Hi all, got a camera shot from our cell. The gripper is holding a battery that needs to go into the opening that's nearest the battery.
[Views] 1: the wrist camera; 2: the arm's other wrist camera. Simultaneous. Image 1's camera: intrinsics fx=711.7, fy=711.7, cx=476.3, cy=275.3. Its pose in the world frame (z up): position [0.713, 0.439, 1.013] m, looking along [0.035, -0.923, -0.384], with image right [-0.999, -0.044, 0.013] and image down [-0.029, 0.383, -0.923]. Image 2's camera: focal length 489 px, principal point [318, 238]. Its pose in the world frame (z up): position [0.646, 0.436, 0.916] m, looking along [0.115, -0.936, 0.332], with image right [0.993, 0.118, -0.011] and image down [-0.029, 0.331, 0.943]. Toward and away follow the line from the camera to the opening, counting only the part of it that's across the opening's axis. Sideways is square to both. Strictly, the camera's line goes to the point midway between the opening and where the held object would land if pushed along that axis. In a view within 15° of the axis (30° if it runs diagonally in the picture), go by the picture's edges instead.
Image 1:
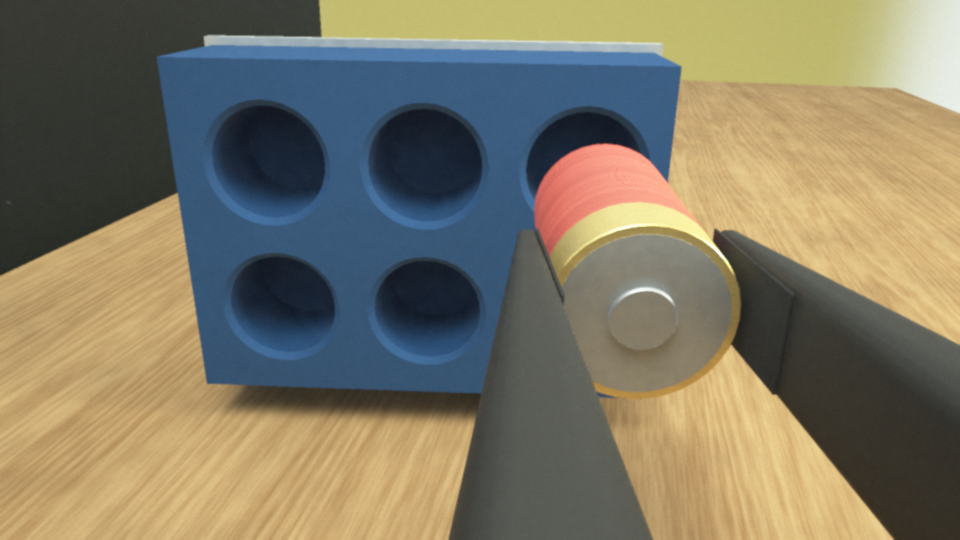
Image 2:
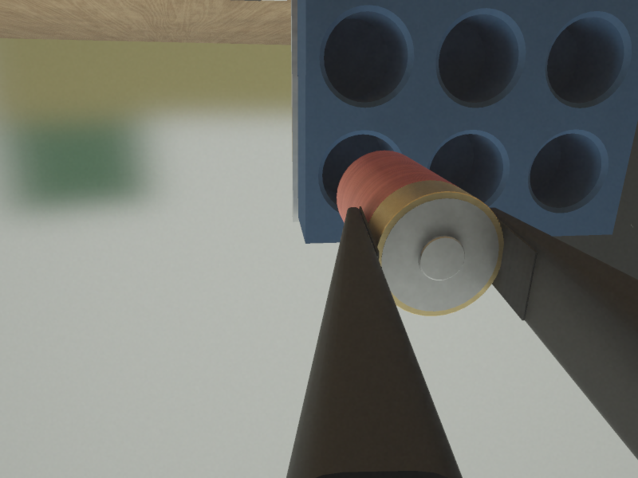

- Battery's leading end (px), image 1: [600, 209]
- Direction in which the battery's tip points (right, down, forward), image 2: [-0.12, -0.33, 0.94]
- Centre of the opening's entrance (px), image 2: [362, 175]
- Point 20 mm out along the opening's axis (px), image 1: [591, 190]
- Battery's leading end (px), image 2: [381, 195]
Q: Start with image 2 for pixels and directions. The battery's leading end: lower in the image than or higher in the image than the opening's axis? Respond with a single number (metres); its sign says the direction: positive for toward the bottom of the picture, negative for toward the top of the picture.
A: -0.0002
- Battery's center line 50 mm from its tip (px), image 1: [632, 290]
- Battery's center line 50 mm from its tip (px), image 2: [426, 242]
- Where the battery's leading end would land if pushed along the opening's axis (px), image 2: [361, 174]
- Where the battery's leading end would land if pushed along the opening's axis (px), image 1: [586, 173]
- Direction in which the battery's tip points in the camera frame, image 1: [0.04, -0.38, 0.92]
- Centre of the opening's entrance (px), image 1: [584, 172]
